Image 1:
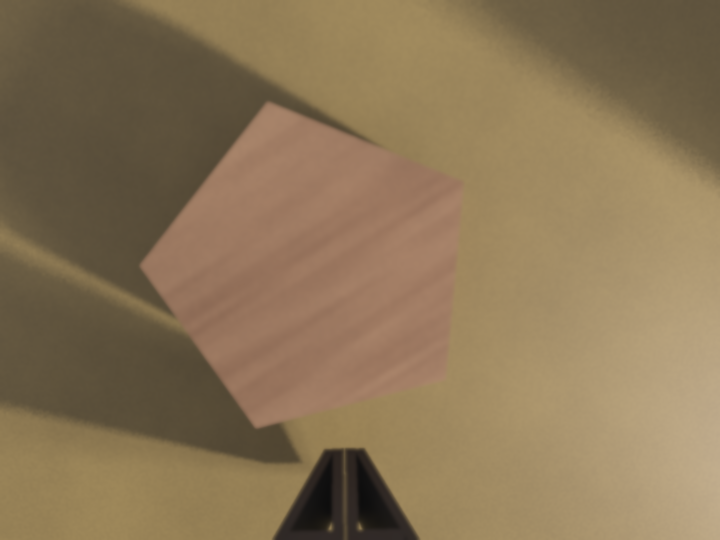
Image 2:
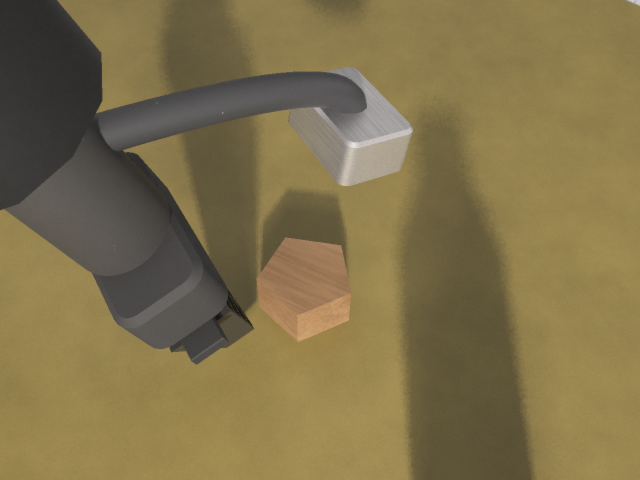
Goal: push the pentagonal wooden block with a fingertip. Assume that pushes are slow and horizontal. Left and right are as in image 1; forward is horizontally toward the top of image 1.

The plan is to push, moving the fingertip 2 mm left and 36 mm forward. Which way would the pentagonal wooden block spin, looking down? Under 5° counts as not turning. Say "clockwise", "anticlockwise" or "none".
none

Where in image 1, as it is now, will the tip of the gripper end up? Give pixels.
(332, 304)
